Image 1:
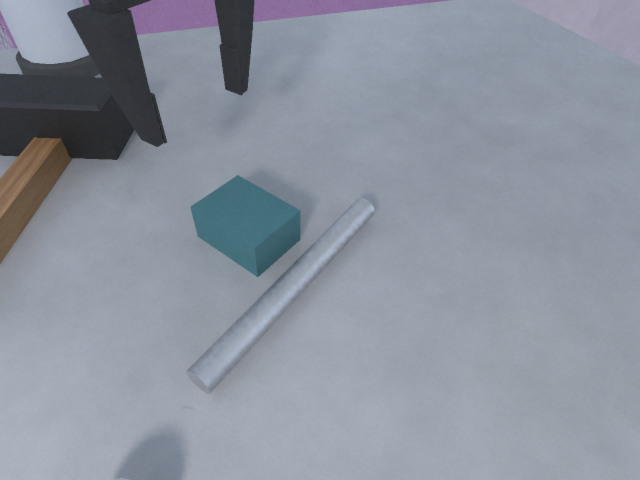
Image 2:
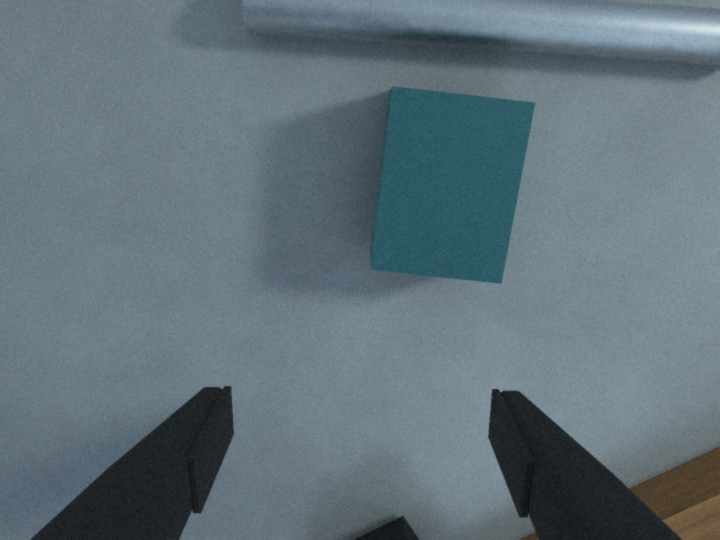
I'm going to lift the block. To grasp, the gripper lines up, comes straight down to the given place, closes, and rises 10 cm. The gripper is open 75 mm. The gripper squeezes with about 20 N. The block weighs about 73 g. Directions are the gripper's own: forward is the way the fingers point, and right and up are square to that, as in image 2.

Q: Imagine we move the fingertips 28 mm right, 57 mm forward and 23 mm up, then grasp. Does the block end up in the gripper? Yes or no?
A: No

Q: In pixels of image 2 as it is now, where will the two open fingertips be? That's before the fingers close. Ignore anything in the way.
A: (336, 280) and (533, 282)

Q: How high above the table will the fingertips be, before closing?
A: 10 mm

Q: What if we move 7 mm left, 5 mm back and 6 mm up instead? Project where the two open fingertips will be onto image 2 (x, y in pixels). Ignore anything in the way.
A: (201, 400) and (468, 404)

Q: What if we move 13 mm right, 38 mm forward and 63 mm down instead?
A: (298, 503) and (489, 505)

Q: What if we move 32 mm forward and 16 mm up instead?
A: (252, 319) and (472, 322)

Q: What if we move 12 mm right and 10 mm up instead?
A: (272, 378) and (534, 381)

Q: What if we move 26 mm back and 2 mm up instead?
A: (209, 456) and (515, 460)

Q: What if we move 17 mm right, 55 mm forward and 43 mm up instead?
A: (307, 229) and (510, 232)
